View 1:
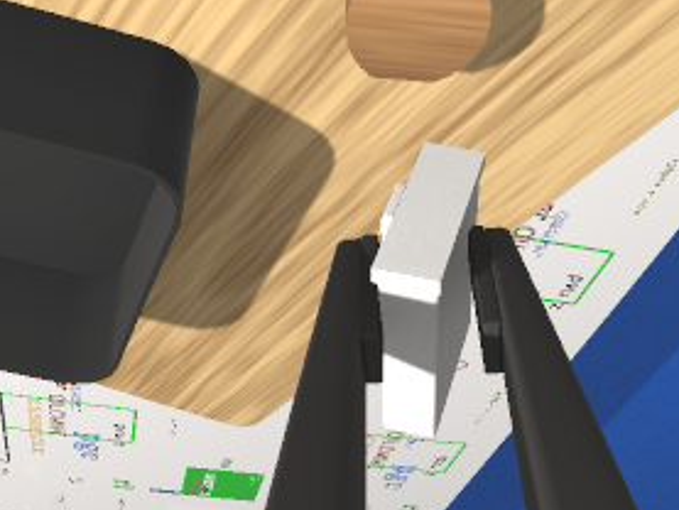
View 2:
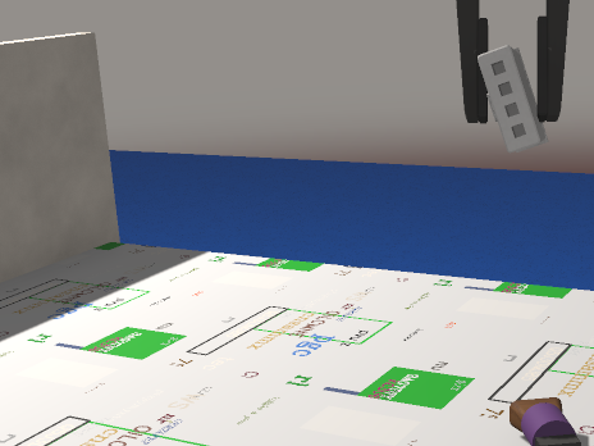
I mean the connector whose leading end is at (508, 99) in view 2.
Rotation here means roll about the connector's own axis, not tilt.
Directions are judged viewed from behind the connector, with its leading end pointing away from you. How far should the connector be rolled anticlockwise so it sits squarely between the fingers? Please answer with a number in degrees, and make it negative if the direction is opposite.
17.9

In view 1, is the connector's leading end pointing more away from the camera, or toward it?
Away
